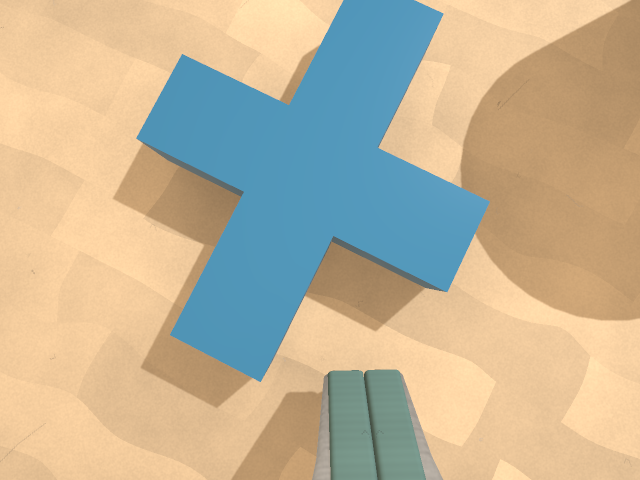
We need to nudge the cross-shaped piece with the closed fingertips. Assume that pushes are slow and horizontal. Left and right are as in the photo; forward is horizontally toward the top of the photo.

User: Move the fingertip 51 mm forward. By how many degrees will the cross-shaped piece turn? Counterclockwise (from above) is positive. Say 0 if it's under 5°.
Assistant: 16

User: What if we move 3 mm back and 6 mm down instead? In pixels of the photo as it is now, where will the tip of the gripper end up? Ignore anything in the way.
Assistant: (360, 396)
